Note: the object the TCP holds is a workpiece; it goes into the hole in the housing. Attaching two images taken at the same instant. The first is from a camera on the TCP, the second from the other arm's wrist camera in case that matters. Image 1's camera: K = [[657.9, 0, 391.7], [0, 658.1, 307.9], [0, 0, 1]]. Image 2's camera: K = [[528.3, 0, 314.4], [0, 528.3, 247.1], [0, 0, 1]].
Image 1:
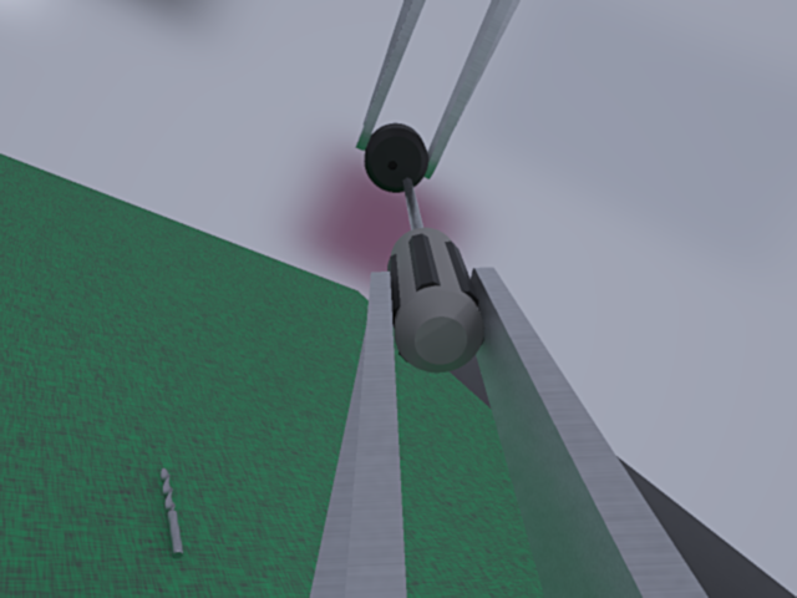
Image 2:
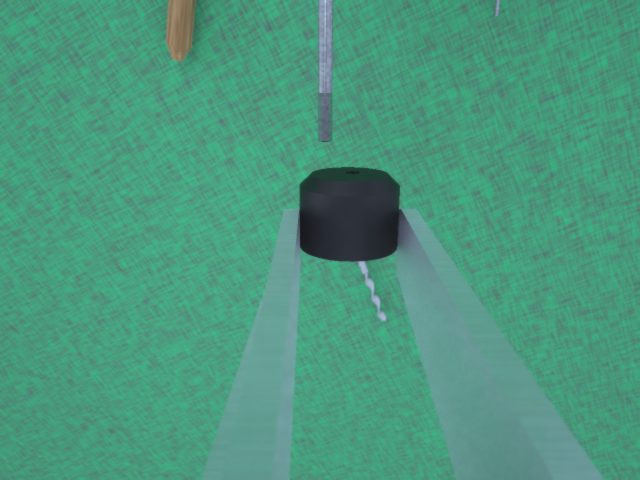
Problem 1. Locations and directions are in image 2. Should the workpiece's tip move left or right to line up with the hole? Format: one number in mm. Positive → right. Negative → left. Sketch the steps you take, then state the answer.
Tip at (325, 141), hole at (352, 172)
Gap along the axis ≈ 6.4 mm
Pushed straight in, it lands at (324, 170)
Its miss has a component of 28.0 px left
Scale that way ≈ 4.61 px/mm
Offset = 28.0 / 4.61 = 6.1 mm
Answer: 6.1
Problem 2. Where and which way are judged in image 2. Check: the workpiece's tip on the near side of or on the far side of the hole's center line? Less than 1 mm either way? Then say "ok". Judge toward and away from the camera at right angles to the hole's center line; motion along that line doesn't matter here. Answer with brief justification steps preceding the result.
Tip at (325, 141), hole at (352, 172)
Gap along the axis ≈ 6.4 mm
Pushed straight in, it lands at (324, 170)
Its miss has a component of 1.5 px to the far side
Scale that way ≈ 0.82 px/mm
Offset = 1.5 / 0.82 = 1.8 mm
Answer: far side
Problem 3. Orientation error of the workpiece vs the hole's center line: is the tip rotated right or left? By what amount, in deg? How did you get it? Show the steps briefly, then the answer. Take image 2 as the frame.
Tip at (325, 141)
20 mm back along its center line: (325, 41)
If it were straight, that would be at (325, 41)
The difference has a component of 0.0 px left
At about 4.92 px/mm, that's 0.0 / 4.92 = 0.0 mm
Its rear end leans asin(0.0 / 20) = 0° that way
Answer: 0°
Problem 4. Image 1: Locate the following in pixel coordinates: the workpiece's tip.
(407, 182)
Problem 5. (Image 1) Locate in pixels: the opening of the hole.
(392, 165)
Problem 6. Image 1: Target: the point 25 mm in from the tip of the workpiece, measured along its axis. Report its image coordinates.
(411, 199)
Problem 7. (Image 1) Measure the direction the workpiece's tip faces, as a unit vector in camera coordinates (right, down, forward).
[-0.02, -0.37, 0.93]
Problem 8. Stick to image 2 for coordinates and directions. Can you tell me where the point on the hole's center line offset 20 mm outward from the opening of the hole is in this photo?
(355, 74)
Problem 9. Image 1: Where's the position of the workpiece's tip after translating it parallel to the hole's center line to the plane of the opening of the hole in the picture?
(406, 178)
